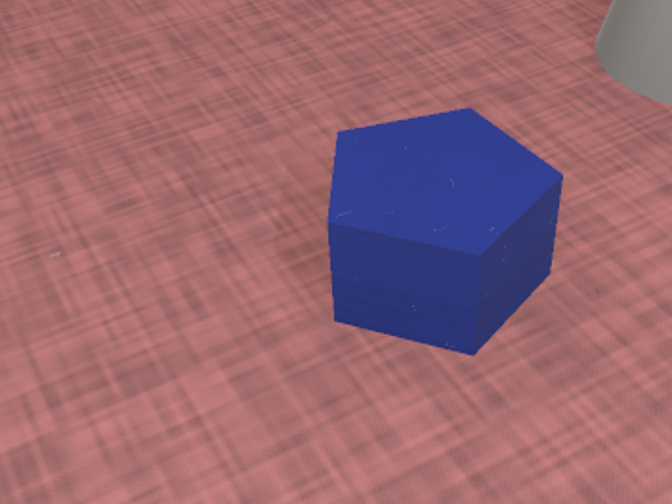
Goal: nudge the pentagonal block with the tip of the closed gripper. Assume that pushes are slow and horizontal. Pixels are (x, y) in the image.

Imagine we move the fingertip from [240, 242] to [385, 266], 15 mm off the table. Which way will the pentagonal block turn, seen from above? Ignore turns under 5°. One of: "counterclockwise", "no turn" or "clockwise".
counterclockwise
